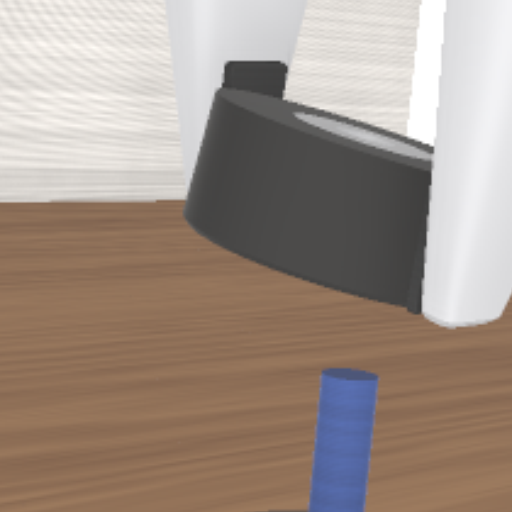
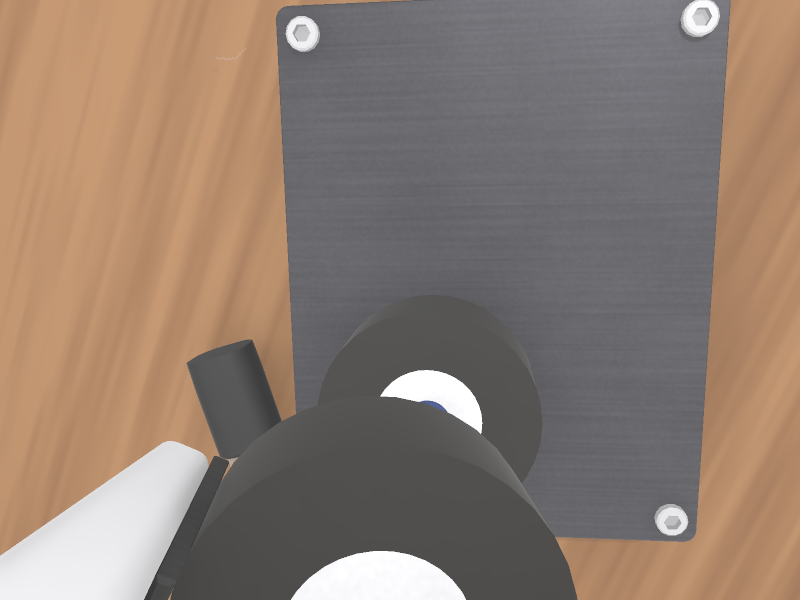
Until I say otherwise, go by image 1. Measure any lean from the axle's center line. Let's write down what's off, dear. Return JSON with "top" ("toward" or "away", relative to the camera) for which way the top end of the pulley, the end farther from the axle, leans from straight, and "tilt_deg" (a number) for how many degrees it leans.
{"top": "toward", "tilt_deg": 2}

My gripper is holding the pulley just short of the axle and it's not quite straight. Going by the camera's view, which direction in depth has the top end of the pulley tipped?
Toward the camera

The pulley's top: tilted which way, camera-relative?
Toward the camera.

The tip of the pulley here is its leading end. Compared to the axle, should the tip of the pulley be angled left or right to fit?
Right.

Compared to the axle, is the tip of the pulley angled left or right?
Left.

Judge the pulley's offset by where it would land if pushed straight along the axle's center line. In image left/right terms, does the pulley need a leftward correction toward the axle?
No

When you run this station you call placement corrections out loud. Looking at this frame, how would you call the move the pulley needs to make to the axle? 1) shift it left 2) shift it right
2

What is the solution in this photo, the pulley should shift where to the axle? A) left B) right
B
